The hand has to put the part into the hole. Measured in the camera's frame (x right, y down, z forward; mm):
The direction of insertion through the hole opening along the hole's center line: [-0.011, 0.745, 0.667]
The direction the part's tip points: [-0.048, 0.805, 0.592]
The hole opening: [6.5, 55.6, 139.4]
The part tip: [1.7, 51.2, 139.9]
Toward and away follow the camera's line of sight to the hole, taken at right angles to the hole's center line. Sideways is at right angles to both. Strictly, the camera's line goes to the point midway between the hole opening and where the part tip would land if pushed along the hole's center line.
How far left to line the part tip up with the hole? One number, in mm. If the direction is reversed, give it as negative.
-5.1

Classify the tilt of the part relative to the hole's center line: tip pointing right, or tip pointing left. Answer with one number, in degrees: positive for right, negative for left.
-2

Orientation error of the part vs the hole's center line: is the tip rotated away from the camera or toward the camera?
Toward

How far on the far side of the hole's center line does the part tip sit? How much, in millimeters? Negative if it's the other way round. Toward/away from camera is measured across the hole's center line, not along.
3.0
